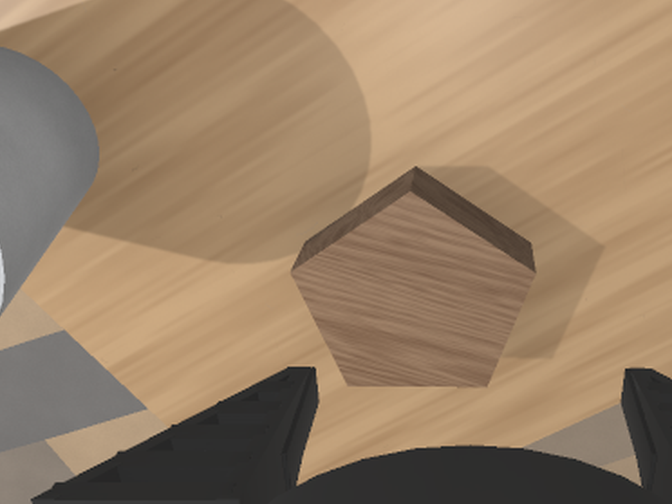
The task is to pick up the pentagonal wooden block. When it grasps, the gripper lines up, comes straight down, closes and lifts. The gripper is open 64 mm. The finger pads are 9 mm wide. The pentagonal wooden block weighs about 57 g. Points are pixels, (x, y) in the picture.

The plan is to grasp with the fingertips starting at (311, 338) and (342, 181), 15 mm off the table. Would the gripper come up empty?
Yes.
